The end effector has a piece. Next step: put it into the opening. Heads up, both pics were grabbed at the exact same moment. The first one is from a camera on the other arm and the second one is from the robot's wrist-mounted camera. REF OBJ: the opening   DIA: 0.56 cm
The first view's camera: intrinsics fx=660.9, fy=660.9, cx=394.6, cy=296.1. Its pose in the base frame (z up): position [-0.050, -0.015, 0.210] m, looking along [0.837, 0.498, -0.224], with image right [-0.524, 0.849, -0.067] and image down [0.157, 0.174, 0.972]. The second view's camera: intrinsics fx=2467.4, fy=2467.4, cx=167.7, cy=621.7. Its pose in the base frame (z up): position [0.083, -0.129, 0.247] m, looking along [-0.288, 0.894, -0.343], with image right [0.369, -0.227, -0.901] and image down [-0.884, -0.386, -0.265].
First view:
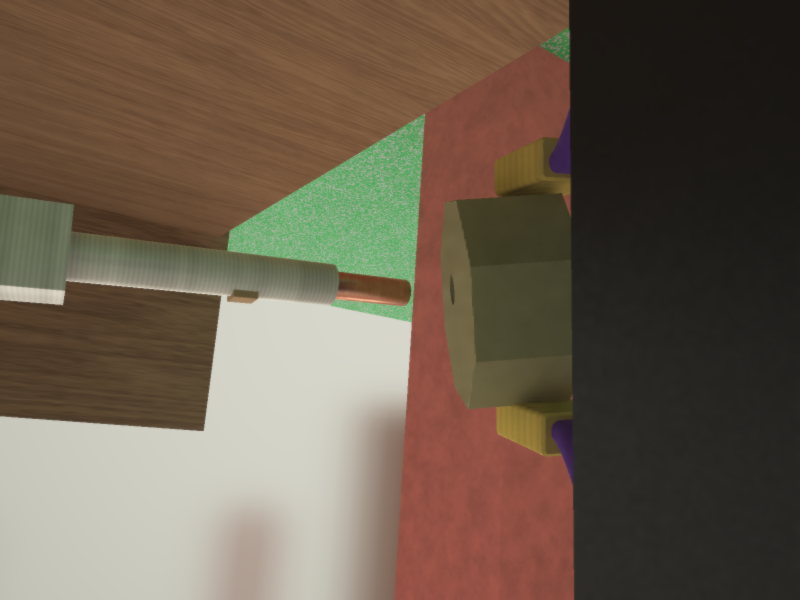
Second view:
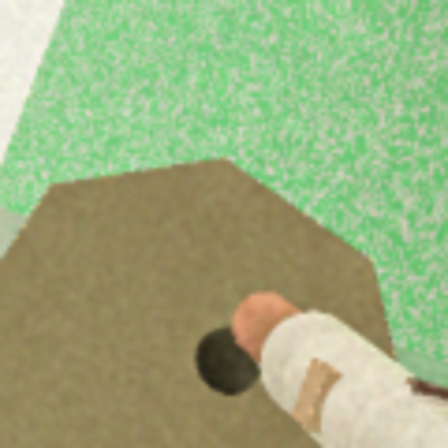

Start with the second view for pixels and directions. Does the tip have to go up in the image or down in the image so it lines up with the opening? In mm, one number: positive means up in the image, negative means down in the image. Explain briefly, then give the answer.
Tip at (263, 323), opening at (229, 361)
Gap along the axis ≈ 8.6 mm
Pushed straight in, it lands at (233, 351)
Its miss has a component of 10.1 px up in the image
Scale that way ≈ 12.18 px/mm
Offset = 10.1 / 12.18 = 0.8 mm
Answer: -0.8

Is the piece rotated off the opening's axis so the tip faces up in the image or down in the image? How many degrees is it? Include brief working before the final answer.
Tip at (263, 323)
30 mm back along its center line: (366, 411)
If it were straight, that would be at (392, 205)
The difference has a component of 194.7 px down in the image
At about 14.9 px/mm, that's 194.7 / 14.9 = 13.1 mm
Its tail end leans asin(13.1 / 30) = 26° that way, so its tip points up in the image
Answer: Up, 26°

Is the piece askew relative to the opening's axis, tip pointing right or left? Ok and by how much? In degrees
Right, 2°
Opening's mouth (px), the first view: (452, 289)
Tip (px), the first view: (405, 293)
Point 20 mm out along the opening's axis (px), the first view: (343, 297)
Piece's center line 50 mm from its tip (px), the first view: (112, 261)
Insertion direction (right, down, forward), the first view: [1.00, -0.07, 0.05]
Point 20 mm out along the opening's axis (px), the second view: (302, 293)
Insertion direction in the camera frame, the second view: [-0.24, 0.14, 0.96]
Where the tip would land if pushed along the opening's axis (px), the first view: (451, 289)
